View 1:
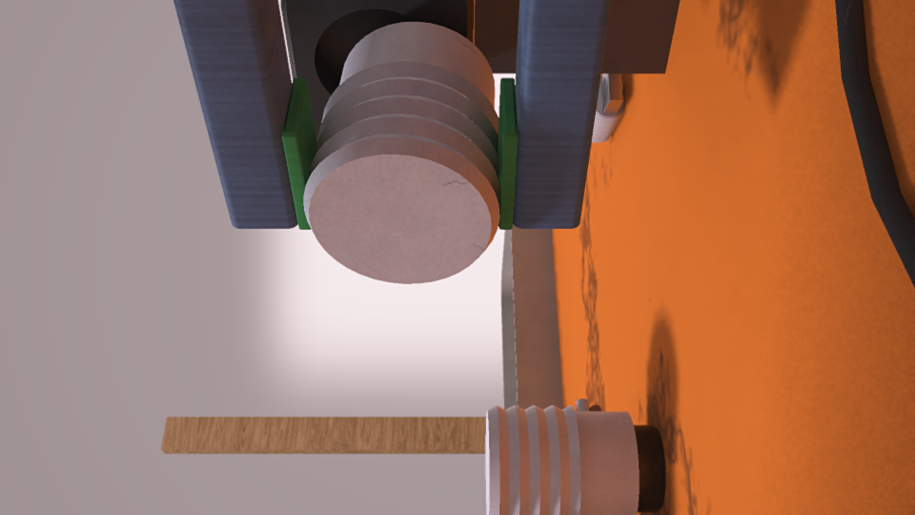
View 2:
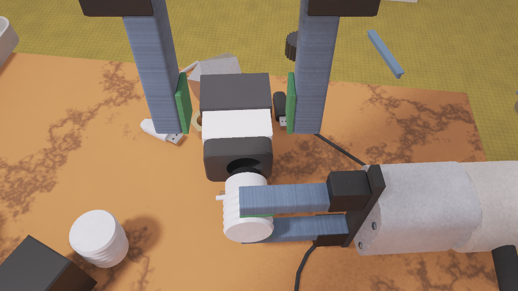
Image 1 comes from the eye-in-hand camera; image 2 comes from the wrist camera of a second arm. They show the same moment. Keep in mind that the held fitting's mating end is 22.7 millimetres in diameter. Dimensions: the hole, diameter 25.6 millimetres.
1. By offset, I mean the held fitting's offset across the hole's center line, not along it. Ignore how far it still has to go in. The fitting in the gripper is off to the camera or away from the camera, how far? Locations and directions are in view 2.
Away from the camera, 8.8 mm.
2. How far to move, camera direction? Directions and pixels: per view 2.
8.8 mm toward the camera.
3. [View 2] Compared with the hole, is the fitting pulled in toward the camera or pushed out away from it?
Pushed out
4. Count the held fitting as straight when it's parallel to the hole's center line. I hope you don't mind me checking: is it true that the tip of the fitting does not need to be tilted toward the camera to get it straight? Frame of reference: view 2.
No
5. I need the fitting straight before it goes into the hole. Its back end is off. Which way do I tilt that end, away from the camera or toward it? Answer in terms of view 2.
Away from the camera.
